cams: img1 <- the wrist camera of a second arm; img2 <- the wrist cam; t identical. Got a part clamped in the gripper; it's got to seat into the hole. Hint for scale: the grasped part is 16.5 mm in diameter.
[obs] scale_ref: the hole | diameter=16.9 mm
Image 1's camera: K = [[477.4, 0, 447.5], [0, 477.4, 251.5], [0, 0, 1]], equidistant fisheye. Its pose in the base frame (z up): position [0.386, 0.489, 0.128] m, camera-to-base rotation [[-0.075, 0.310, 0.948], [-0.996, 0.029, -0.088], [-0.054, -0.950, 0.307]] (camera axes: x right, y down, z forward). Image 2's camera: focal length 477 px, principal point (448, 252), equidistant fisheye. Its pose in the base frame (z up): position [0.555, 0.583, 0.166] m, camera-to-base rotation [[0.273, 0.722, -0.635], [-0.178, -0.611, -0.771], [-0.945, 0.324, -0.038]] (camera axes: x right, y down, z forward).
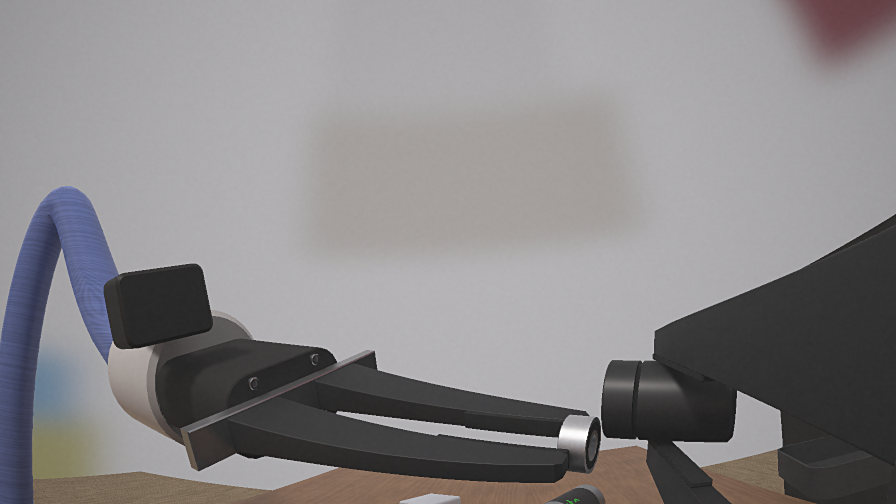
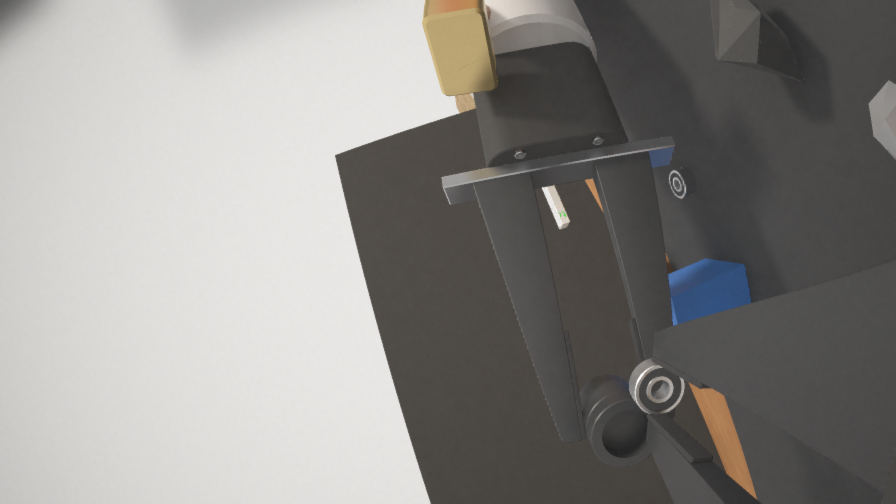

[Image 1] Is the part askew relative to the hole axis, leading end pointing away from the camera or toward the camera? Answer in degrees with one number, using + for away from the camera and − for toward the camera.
-2.0
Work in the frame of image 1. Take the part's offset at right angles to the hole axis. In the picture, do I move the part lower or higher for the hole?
Move it higher in the picture.
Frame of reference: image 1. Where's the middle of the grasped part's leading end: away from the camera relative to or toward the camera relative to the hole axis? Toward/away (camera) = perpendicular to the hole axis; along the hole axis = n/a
Toward
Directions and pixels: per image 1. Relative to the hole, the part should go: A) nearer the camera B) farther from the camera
B
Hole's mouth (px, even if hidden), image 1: (609, 398)
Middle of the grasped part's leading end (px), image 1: (593, 445)
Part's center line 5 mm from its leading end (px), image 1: (576, 443)
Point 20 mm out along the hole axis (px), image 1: (549, 395)
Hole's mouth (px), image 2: (627, 434)
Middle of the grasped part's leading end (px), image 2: (653, 382)
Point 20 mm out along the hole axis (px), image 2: (642, 457)
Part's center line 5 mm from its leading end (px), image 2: (657, 387)
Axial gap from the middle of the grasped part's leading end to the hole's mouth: 1 mm
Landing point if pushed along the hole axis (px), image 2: (652, 382)
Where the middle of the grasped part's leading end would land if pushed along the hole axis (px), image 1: (596, 445)
